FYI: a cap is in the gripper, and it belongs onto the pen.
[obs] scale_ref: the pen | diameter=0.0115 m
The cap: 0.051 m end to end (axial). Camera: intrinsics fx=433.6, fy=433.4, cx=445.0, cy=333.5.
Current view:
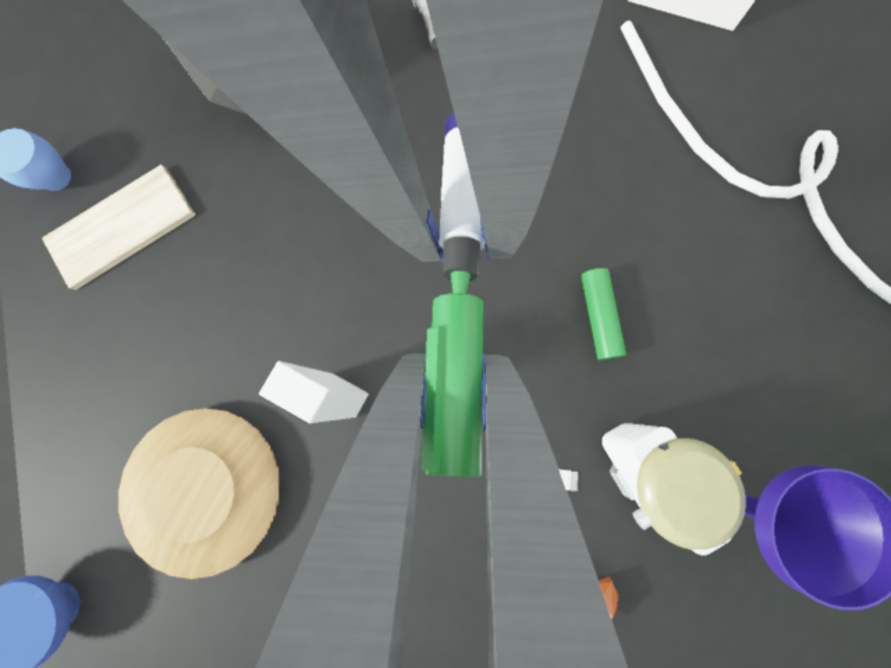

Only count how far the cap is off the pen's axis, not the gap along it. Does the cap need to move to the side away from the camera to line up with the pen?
No

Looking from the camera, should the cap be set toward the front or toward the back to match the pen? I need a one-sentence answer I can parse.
It should be set toward the front.
